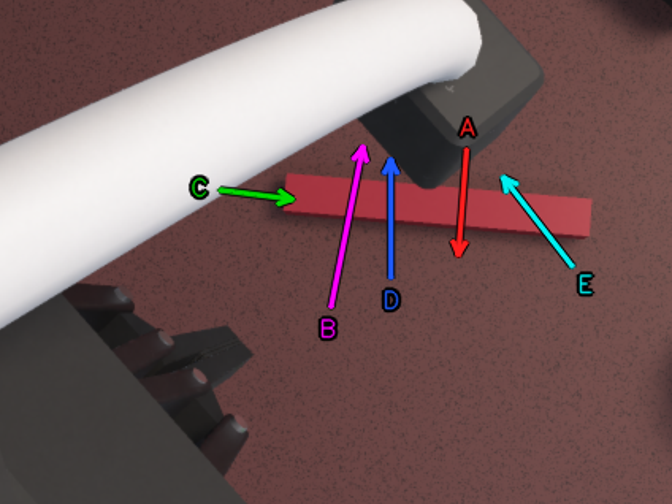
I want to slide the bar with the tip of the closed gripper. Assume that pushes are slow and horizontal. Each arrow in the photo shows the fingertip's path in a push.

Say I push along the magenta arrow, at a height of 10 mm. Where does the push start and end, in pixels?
From (331, 306) to (362, 147)

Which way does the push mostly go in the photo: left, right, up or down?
up

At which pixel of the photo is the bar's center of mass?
(436, 206)

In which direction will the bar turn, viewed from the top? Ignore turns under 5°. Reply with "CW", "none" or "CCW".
CW
